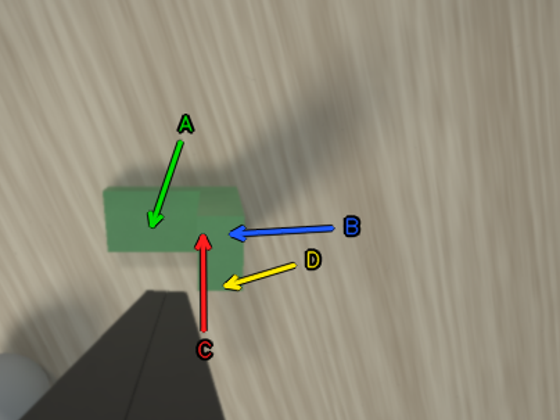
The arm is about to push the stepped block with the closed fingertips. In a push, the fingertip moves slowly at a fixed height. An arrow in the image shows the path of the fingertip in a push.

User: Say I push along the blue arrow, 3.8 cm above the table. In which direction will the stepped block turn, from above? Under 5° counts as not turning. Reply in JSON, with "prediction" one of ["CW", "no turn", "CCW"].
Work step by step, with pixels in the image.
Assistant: The push goes from [331, 228] to [232, 234].
In the image, it goes mostly left.
The center of mass is at [196, 227]. Projected to the push's height, it's at [194, 236].
The push's line passes through the center of mass.
Pushing left, through the center of mass, slides it with almost no turn.
Answer: {"prediction": "no turn"}
